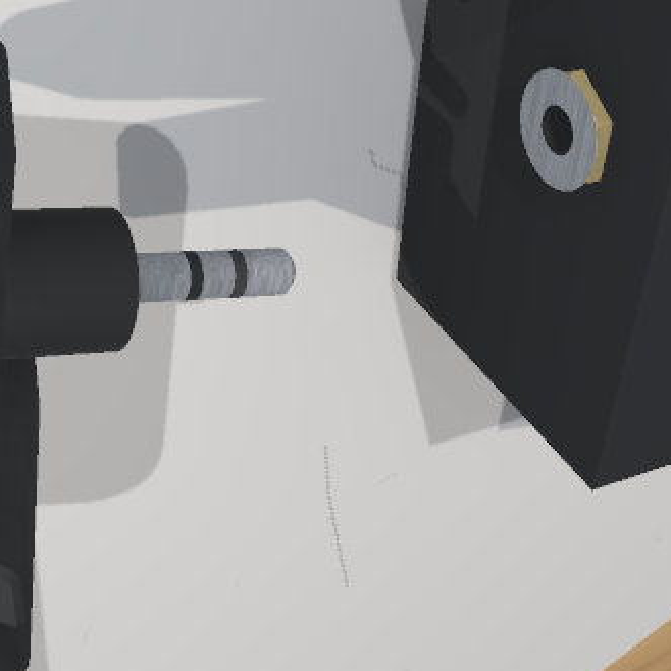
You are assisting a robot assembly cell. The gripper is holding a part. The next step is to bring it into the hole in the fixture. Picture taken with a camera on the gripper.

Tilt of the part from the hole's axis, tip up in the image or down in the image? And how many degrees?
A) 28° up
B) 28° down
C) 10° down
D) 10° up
C

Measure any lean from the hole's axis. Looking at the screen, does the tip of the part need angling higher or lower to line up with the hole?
Higher

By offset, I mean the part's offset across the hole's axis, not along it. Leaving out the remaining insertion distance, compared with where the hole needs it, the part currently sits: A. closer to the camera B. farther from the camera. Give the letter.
A

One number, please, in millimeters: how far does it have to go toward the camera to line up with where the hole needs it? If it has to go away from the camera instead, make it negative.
-2.3 mm

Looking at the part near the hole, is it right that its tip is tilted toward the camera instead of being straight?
No

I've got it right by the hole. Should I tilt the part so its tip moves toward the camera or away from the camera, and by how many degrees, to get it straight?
Tip toward the camera, 7°

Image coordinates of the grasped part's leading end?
[287, 271]

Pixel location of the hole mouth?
[557, 130]

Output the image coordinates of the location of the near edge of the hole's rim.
[572, 125]

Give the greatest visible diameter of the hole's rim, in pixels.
51 px

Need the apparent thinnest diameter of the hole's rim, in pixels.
30 px

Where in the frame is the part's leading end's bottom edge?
[288, 287]

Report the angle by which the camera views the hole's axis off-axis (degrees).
56°

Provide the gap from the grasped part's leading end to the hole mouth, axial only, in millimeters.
26.8 mm

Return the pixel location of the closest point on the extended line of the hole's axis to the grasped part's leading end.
[258, 200]

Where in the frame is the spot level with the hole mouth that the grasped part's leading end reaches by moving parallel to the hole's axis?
[590, 194]
